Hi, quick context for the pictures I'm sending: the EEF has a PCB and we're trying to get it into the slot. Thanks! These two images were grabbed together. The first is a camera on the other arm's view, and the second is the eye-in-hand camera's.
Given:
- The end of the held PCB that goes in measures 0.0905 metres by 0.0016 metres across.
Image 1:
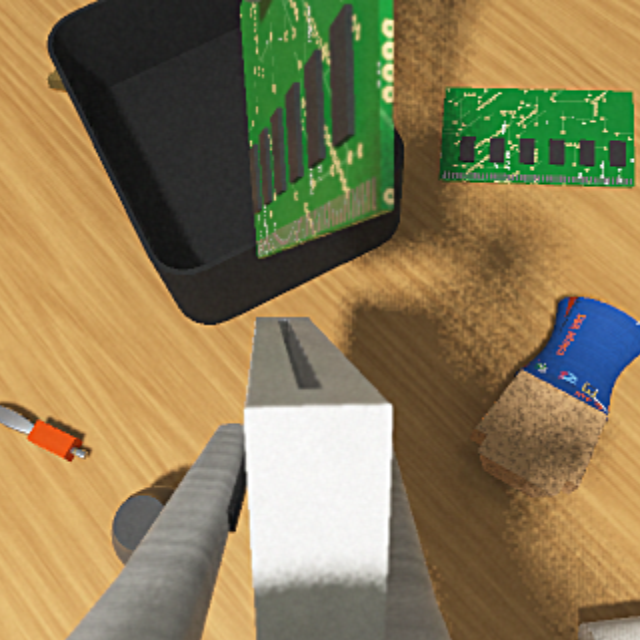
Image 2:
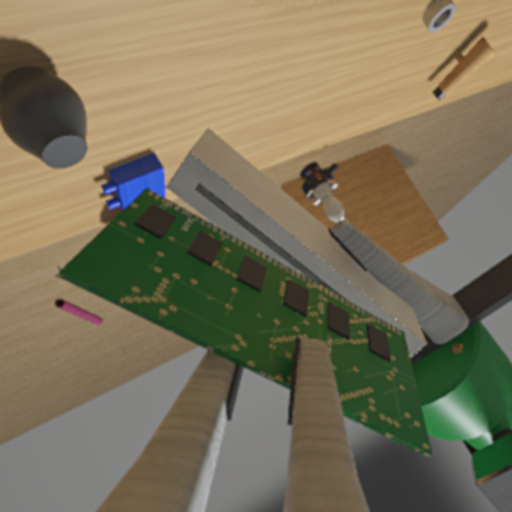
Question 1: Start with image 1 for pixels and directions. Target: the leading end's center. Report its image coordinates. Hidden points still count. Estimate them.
[300, 243]
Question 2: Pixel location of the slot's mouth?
[291, 340]
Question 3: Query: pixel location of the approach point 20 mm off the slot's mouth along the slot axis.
[288, 217]
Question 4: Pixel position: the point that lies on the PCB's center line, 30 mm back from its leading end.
[291, 57]
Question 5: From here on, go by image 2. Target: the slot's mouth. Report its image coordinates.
[307, 273]
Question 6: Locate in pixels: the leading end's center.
[284, 266]
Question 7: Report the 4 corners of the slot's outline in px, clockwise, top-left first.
[202, 185], [398, 339], [393, 344], [197, 191]
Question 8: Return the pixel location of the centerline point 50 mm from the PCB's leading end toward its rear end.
[266, 363]
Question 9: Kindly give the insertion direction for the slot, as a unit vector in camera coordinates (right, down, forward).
[0.02, -0.60, 0.80]
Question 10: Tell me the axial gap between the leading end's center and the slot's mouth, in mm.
16.5 mm
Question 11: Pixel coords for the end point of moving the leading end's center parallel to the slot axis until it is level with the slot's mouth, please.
[285, 245]
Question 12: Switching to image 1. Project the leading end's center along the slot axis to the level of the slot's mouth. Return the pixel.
[302, 332]
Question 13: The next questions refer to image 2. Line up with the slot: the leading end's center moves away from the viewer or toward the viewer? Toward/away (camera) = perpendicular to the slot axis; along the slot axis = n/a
Away
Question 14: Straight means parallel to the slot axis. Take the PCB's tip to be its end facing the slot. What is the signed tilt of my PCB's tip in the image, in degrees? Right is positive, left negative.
3°
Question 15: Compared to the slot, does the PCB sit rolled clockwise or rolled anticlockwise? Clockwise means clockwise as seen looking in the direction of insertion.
Anticlockwise
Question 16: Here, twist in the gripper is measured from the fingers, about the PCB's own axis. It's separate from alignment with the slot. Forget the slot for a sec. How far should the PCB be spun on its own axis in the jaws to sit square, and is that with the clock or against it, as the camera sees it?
28 degrees against the clock
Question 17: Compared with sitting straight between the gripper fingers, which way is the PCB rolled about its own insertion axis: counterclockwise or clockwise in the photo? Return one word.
clockwise
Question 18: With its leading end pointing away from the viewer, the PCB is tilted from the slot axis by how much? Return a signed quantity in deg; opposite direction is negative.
0
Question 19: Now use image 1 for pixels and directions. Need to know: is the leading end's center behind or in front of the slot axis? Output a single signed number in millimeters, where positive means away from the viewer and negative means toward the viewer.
12.4
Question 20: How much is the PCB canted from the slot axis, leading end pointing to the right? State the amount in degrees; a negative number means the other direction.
2
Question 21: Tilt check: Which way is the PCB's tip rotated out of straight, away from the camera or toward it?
The tip is rotated 2° toward the camera.
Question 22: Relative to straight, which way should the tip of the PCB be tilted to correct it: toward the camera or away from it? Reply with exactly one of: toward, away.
away
